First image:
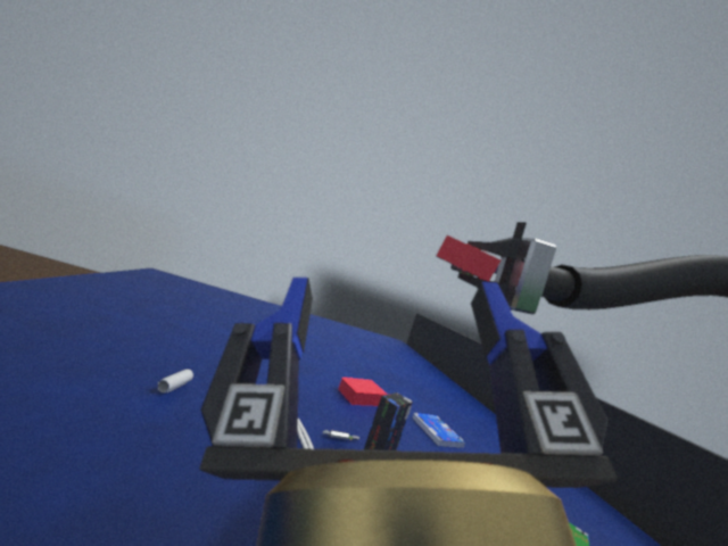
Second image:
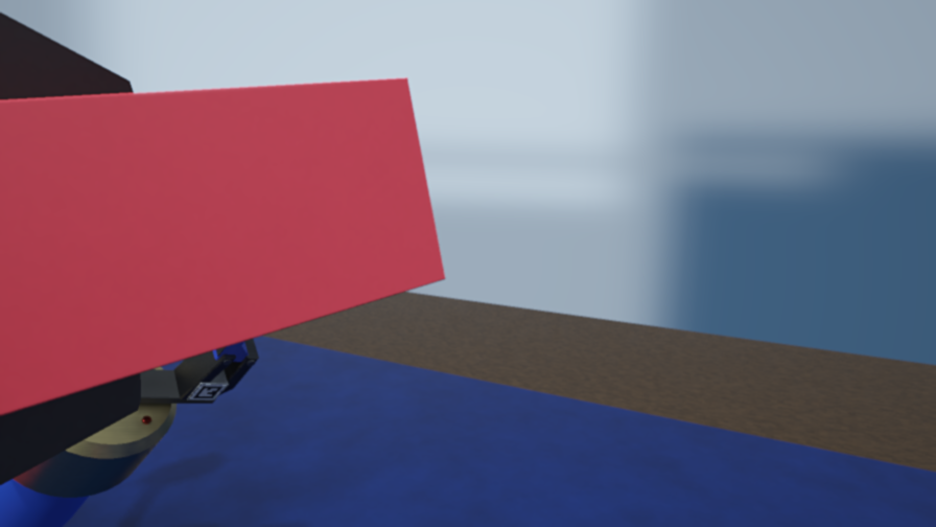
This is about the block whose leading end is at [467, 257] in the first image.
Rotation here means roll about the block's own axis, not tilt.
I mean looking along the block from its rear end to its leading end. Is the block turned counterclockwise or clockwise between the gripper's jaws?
counterclockwise
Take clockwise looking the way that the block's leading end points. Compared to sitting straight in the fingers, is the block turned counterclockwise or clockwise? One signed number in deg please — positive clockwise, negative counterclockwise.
-12
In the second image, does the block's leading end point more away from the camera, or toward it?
away
